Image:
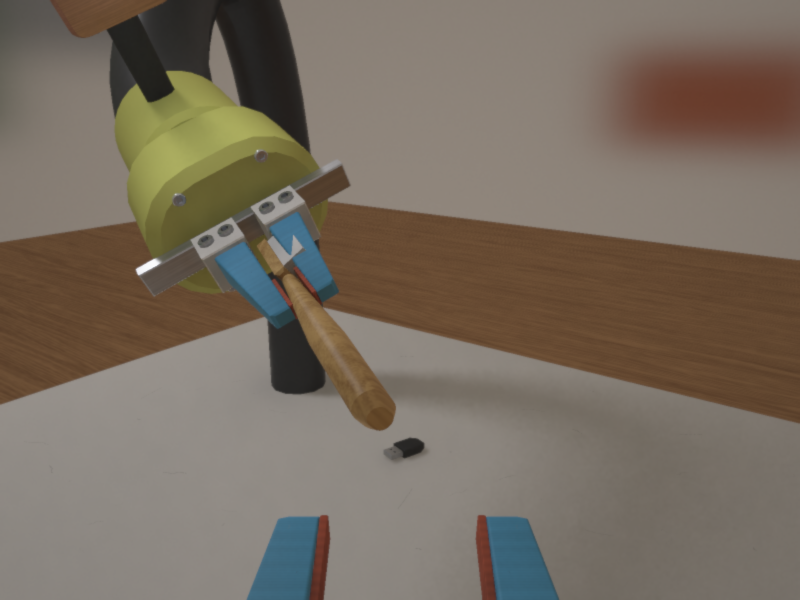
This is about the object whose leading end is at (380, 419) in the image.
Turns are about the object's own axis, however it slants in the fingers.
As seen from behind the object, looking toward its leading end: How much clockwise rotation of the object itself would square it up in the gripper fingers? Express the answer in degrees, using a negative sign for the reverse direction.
-17
